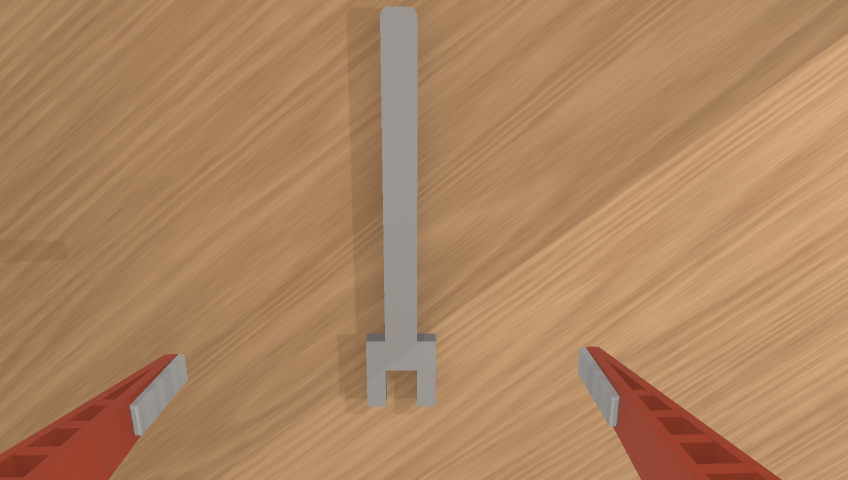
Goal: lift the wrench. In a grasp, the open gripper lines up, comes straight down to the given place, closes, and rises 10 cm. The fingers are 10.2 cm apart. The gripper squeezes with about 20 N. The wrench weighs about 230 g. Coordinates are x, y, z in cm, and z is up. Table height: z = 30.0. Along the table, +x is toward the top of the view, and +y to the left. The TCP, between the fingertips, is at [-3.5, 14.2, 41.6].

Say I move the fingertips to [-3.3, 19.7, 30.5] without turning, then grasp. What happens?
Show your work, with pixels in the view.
Open fingertips: [167, 245] and [387, 241]
Their height above the table: 0.5 cm
Way in: a finger hits the wrench at [390, 236].
Answer: A finger hits the wrench on the way in.
